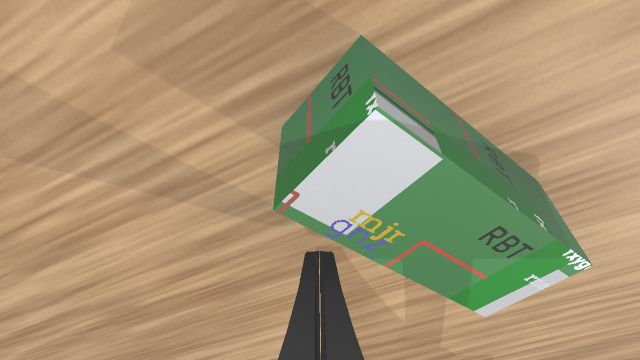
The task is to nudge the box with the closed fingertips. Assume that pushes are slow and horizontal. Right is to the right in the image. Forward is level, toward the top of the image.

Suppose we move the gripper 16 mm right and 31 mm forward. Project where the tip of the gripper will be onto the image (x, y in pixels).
[390, 173]

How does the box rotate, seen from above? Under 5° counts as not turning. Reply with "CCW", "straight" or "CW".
CW

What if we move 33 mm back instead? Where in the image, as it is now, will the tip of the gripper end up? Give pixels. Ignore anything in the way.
[319, 315]
